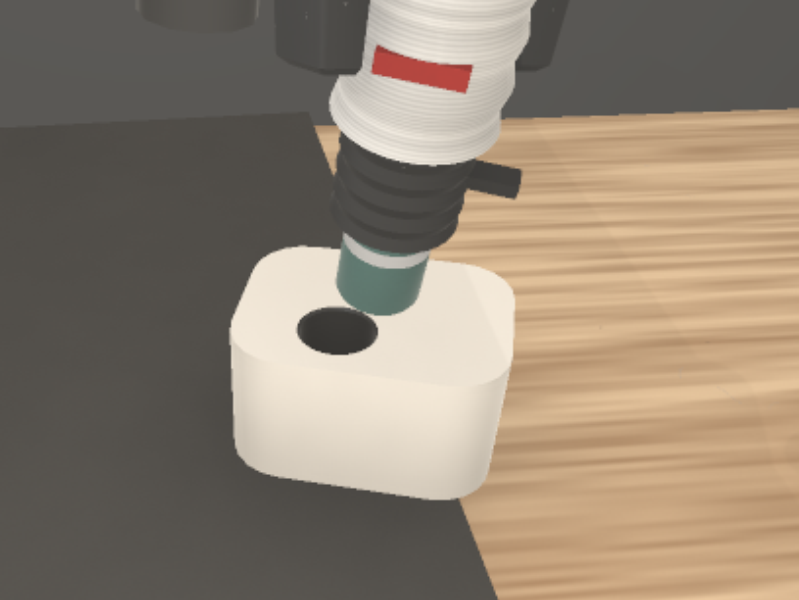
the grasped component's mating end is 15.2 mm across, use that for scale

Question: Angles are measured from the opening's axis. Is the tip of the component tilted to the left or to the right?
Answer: The tip is tilted to the left.
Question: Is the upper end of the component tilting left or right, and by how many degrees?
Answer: Right, 5 degrees
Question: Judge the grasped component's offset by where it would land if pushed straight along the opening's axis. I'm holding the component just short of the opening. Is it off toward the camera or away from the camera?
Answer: It's off toward the camera.
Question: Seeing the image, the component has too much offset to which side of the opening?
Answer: The right
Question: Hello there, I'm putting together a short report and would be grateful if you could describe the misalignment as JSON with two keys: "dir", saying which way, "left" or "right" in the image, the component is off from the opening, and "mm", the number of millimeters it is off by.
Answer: {"dir": "right", "mm": 7.0}
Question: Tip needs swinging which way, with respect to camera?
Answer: Toward the camera.
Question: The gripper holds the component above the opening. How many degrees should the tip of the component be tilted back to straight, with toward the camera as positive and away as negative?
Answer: +9°
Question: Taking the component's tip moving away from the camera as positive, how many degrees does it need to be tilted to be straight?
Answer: -9°
